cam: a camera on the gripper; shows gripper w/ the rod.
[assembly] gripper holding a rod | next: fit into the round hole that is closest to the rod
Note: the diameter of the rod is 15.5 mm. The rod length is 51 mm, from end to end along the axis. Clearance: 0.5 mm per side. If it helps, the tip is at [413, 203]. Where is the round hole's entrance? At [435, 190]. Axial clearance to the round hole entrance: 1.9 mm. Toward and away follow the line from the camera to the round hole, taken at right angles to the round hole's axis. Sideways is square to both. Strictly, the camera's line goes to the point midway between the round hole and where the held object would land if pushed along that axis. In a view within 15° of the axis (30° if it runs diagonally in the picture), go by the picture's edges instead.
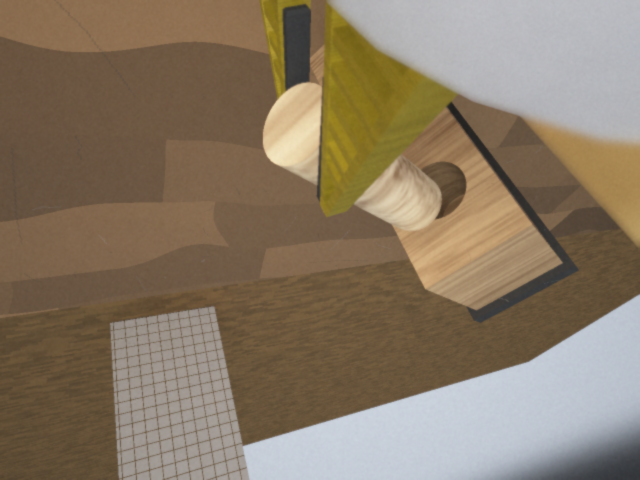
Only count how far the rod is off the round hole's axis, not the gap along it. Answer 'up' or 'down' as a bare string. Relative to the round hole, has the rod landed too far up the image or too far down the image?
down
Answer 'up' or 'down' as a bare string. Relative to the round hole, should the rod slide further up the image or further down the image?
up
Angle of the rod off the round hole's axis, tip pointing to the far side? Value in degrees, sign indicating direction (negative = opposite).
3
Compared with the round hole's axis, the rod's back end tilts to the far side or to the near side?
near side
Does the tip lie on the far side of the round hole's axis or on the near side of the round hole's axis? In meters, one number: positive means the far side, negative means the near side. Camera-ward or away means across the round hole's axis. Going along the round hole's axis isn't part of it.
0.0014
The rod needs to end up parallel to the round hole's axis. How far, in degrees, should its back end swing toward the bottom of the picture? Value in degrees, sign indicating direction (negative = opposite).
-1
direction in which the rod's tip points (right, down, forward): [0.59, 0.21, 0.78]
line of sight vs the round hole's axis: 32°
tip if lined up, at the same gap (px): [432, 187]
